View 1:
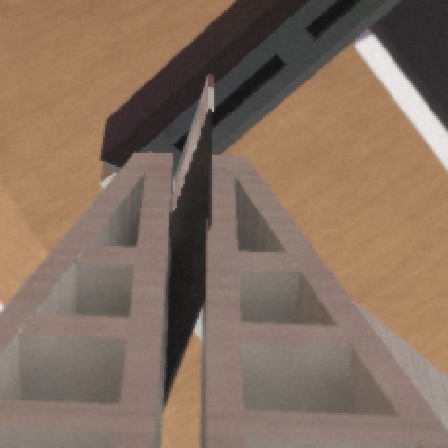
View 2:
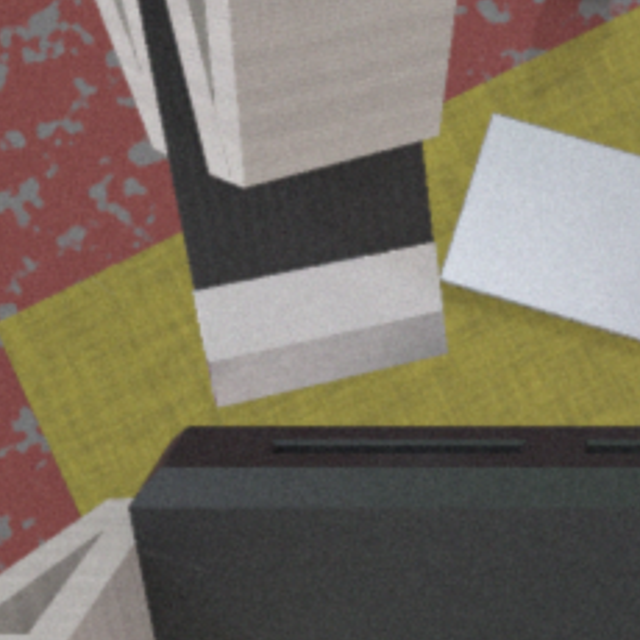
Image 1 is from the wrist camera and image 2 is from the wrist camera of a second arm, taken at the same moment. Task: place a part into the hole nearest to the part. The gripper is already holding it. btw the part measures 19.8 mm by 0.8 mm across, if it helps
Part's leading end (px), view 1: (191, 134)
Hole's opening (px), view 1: (227, 106)
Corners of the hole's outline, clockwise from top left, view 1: (173, 146), (275, 55), (284, 64), (182, 153)
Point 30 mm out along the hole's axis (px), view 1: (233, 213)
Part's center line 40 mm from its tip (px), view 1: (185, 306)
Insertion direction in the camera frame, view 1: [0.04, -0.48, 0.88]
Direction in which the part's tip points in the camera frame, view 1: [0.05, -0.50, 0.87]
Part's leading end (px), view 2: (334, 377)
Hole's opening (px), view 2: (396, 446)
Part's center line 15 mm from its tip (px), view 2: (308, 205)
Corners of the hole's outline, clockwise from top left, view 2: (275, 441), (521, 441), (519, 451), (269, 451)
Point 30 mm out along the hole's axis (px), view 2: (359, 90)
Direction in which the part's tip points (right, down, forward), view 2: [0.03, 0.87, 0.49]
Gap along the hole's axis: 5.3 mm
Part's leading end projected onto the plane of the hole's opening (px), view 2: (341, 434)
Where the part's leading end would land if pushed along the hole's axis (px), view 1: (191, 117)
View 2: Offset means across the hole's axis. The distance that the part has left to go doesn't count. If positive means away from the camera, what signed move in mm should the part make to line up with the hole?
-3.5 mm
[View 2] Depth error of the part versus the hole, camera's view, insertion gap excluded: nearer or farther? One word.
farther
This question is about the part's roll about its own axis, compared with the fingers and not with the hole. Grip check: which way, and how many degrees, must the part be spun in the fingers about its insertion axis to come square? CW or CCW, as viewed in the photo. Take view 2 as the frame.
CCW 14°
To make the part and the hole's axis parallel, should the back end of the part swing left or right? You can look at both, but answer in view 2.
Right
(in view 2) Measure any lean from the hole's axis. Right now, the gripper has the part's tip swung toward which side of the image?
Right
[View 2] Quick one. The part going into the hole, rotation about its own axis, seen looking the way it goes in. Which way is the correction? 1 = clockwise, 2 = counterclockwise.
1
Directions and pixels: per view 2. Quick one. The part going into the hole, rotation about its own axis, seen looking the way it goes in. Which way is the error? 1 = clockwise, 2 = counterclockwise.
2
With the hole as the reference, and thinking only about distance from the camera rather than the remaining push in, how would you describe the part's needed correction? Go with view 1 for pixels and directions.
Closer to the camera
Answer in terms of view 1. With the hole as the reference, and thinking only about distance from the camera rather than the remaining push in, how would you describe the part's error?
Further from the camera than the target
